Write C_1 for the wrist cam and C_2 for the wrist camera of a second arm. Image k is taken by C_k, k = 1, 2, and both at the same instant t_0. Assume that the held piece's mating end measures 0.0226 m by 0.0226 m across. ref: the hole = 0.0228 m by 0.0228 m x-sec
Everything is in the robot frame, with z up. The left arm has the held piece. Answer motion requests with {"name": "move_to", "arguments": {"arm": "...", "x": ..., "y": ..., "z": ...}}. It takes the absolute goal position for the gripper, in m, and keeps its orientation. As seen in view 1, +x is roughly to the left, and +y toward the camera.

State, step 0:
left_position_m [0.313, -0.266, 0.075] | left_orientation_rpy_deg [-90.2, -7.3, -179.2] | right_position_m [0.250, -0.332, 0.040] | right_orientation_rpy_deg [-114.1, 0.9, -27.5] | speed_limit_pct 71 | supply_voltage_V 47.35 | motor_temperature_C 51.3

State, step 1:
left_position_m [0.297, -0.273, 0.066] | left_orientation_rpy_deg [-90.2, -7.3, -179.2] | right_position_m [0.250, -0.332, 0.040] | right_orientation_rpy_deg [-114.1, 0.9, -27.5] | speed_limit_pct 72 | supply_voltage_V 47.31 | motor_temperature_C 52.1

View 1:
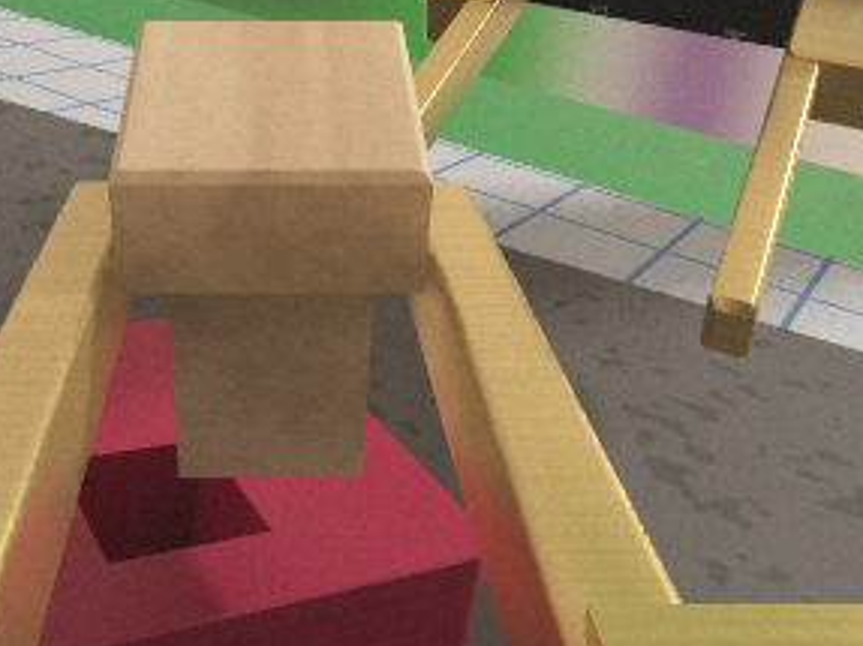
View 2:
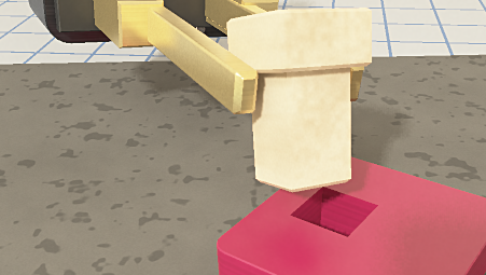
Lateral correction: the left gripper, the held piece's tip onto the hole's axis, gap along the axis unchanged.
{"name": "move_to", "arguments": {"arm": "left", "x": 0.310, "y": -0.274, "z": 0.066}}

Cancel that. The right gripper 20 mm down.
{"name": "move_to", "arguments": {"arm": "right", "x": 0.250, "y": -0.332, "z": 0.020}}

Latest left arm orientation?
[-90.2, -7.3, -179.2]
